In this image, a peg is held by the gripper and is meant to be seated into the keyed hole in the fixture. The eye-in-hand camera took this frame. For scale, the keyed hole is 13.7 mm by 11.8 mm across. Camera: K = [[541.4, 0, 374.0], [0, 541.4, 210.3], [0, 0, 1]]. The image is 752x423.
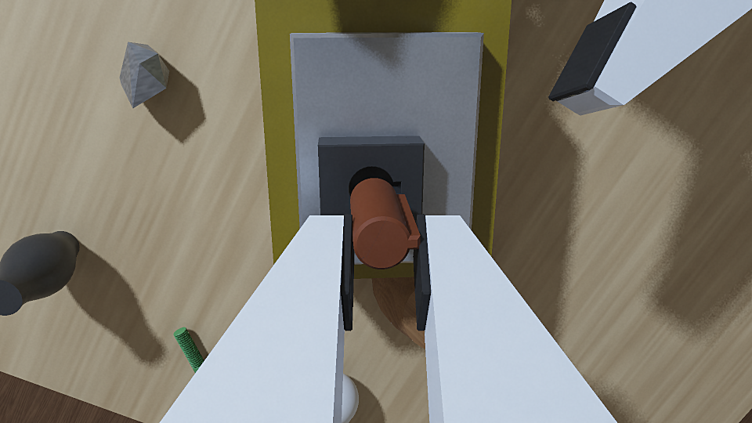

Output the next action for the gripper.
It's lined up and straight, so slide it straight in.
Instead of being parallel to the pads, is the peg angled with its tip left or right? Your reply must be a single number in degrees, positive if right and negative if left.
-4
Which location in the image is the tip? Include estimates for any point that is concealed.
x=373, y=199
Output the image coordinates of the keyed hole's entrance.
x=371, y=188
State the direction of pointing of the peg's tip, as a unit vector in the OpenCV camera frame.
[-0.07, -0.34, 0.94]
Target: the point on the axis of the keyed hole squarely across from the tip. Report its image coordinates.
x=374, y=200
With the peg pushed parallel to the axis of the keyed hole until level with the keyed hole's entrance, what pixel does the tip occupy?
x=371, y=188
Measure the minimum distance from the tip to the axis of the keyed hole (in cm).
0.0 cm
